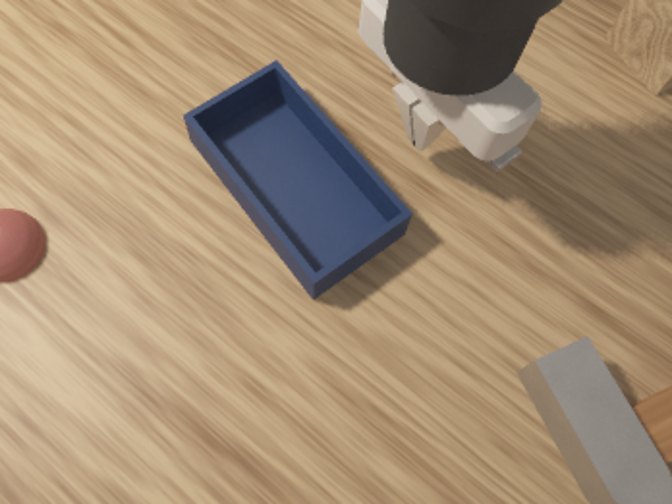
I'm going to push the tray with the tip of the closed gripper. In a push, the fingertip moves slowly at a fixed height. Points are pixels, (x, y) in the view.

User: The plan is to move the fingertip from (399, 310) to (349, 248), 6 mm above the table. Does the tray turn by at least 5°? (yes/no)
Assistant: no
